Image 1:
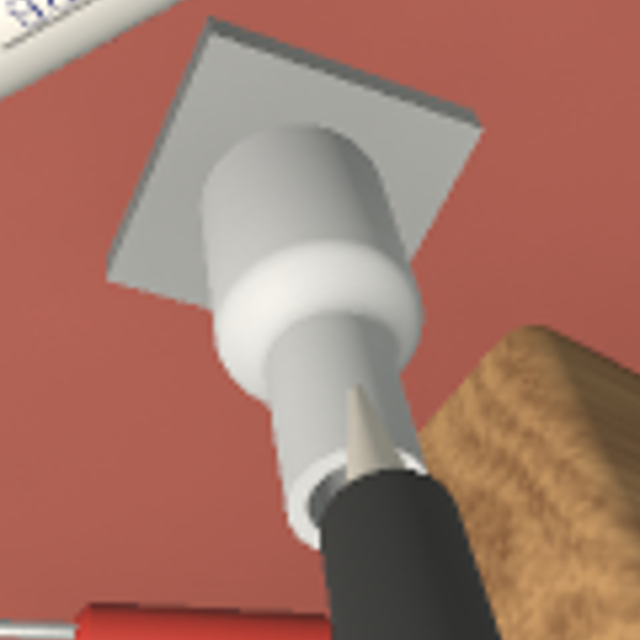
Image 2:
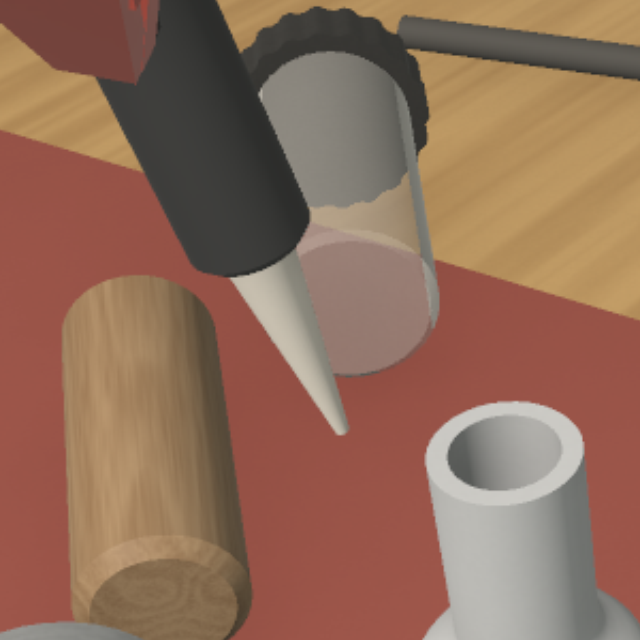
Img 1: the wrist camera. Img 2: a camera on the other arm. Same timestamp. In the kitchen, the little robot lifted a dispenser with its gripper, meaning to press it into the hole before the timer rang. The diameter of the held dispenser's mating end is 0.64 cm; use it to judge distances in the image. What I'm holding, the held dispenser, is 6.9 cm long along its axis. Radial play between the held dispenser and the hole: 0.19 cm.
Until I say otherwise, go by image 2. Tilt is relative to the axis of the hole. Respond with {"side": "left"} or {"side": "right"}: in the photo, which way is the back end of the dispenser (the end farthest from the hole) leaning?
{"side": "left"}
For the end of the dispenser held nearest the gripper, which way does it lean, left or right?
left
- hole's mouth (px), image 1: (360, 501)
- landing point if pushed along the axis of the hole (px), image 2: (344, 440)
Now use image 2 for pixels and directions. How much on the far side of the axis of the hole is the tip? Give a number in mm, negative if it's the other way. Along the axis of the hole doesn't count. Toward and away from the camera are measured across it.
5.1
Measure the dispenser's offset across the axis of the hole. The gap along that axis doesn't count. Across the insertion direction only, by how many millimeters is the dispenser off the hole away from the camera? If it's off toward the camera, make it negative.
+5.1 mm
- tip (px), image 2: (342, 430)
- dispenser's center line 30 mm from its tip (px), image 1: (407, 603)
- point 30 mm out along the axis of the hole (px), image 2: (465, 155)
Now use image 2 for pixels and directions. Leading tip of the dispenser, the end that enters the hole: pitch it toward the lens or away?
Away
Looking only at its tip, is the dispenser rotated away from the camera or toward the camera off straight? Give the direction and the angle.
Toward the camera, 2°
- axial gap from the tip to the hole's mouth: 1.2 mm
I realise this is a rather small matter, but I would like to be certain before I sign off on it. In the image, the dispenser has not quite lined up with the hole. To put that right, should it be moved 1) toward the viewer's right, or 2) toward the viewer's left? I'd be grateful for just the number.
1
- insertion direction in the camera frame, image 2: [0.06, 0.70, 0.71]
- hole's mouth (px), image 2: (504, 452)
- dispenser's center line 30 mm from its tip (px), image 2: (206, 143)
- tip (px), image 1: (356, 391)
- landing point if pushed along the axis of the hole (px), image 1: (354, 382)
